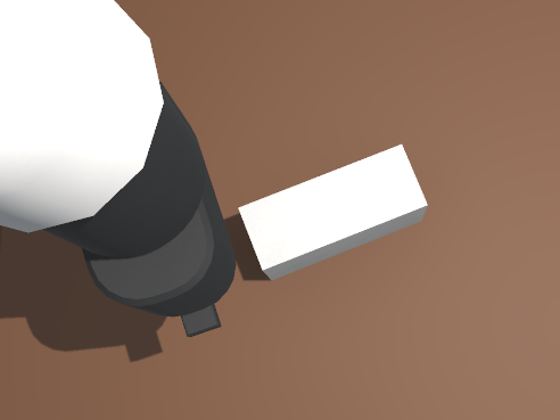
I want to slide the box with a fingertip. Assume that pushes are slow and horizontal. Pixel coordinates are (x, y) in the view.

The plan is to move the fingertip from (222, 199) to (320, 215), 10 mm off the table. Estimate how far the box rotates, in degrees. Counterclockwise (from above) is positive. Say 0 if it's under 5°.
23
